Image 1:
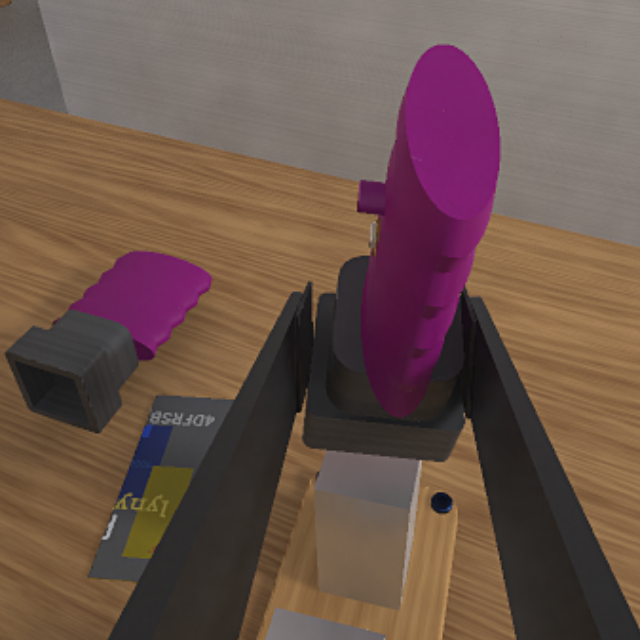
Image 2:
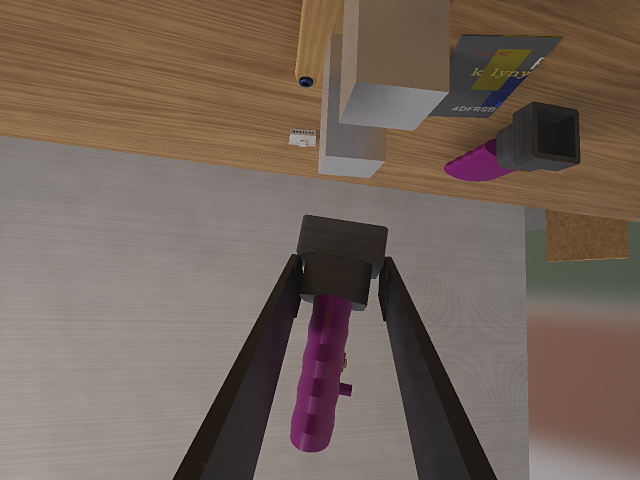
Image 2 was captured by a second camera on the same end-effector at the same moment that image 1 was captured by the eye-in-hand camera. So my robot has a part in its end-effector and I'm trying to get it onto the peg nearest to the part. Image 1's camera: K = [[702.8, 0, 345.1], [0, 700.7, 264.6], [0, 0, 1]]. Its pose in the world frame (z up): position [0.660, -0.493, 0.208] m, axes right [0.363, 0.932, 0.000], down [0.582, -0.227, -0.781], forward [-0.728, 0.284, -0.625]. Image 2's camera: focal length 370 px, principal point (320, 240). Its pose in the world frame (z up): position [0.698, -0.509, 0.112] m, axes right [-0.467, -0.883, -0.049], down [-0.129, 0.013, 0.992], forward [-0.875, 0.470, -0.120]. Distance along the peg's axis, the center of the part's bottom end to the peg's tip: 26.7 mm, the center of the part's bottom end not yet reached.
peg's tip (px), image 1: (371, 459)
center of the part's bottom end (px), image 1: (378, 391)
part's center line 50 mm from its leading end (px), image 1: (422, 230)
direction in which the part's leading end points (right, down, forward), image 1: [-0.11, 0.66, 0.74]
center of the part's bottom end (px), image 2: (344, 233)
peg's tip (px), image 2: (349, 167)
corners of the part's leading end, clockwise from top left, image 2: (302, 213), (389, 226), (379, 249), (309, 238)
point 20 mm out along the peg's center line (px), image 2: (347, 216)
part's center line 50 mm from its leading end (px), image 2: (322, 366)
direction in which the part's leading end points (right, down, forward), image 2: [0.18, -0.95, 0.27]
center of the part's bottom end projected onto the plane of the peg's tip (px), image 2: (347, 166)
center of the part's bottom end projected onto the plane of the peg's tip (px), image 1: (374, 465)
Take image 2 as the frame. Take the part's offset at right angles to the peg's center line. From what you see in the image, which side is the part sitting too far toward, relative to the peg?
The left
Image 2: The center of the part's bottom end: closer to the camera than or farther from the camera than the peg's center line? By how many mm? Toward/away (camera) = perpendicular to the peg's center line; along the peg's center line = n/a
closer, 2 mm
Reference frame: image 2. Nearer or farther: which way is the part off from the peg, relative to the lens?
Nearer
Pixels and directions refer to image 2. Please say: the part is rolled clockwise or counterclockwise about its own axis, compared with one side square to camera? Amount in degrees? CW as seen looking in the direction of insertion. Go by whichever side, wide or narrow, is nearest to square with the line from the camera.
counterclockwise, 2°
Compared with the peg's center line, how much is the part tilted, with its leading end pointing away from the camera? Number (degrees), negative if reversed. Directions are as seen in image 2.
9
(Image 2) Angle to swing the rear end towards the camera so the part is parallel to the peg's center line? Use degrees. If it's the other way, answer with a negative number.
-9
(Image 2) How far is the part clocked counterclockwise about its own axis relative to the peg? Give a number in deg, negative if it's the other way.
11
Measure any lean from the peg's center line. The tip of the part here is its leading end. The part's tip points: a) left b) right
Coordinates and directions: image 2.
b
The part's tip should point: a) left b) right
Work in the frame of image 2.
a
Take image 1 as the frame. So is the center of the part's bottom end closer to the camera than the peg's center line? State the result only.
yes
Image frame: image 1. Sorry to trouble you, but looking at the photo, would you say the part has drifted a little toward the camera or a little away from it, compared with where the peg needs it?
toward
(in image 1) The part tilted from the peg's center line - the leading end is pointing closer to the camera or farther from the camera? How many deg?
farther, 9°
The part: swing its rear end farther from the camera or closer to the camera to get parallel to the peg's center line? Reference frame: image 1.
farther
